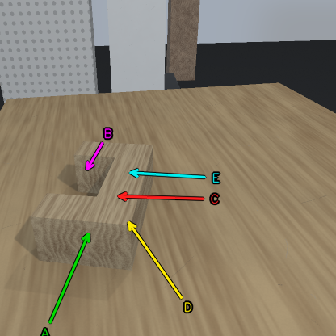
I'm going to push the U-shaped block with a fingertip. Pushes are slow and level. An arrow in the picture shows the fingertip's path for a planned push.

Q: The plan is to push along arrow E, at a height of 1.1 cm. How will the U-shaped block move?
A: It slides, and turns counterclockwise by about 25° (seen from above).
